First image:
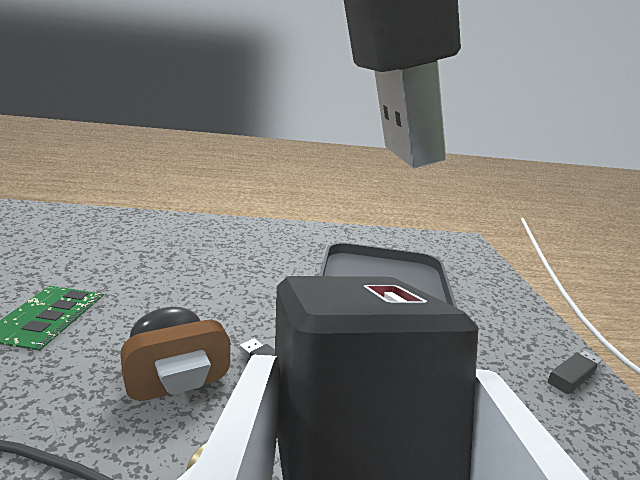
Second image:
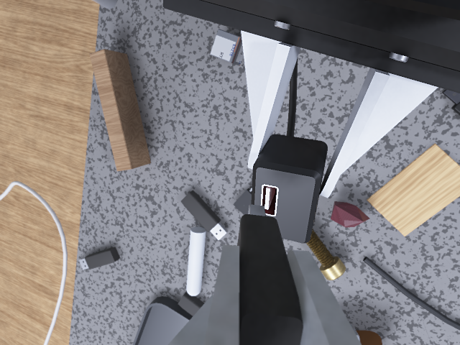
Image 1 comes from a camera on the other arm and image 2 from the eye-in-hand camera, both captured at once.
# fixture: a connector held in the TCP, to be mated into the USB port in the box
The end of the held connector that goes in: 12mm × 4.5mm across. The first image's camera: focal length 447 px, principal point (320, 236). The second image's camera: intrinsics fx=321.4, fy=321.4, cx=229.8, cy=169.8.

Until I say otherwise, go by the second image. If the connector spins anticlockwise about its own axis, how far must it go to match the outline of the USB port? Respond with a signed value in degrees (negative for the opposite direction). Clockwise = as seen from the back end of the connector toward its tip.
3

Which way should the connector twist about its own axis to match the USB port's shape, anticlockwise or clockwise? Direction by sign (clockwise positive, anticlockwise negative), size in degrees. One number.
-3

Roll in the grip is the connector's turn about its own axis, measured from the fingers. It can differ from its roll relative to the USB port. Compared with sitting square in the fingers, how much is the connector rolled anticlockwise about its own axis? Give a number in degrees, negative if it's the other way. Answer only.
-3

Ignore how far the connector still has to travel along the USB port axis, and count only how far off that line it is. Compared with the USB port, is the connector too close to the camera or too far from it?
Too close

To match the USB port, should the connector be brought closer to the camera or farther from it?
Farther

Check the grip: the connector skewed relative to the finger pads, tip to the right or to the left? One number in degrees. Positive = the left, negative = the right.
0

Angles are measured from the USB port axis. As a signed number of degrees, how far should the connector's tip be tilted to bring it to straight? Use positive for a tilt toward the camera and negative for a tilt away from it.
+23°

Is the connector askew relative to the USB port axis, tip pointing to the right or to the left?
Left
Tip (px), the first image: (413, 153)
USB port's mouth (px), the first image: (392, 293)
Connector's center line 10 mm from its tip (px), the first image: (404, 77)
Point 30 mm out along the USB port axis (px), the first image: (401, 91)
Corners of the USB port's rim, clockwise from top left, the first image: (366, 286), (395, 286), (424, 302), (390, 302)
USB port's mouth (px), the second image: (269, 200)
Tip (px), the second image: (254, 223)
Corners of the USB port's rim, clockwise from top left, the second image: (263, 185), (277, 188), (274, 215), (261, 212)
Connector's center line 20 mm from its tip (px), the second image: (257, 255)
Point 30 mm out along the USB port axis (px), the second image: (243, 260)
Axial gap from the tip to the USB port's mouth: 20.2 mm
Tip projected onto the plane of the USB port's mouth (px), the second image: (270, 187)
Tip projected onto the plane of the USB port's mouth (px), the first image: (406, 301)

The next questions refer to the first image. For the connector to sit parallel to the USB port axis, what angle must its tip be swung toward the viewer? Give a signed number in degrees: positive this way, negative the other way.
24

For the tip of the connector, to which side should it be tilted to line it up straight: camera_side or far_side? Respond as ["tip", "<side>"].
["tip", "camera_side"]
